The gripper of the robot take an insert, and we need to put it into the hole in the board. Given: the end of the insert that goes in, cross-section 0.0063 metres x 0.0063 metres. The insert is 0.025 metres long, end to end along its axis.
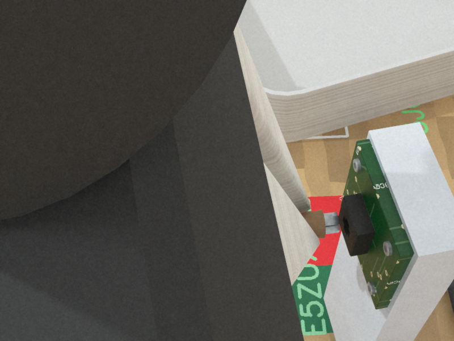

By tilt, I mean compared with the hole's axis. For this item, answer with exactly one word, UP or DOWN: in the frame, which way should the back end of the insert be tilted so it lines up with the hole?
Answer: DOWN
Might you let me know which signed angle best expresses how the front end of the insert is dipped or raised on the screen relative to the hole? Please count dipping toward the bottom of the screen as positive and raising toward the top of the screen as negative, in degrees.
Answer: +3°
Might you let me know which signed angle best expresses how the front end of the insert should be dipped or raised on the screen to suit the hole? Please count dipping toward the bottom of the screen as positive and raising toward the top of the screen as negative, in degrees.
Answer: -3°
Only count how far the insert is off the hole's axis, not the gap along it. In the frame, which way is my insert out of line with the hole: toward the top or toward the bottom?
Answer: top
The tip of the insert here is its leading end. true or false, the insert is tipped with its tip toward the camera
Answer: true
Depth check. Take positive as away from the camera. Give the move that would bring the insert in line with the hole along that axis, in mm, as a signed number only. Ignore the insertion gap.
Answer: -3.0
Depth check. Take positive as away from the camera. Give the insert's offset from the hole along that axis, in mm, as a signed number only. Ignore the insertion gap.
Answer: +3.0
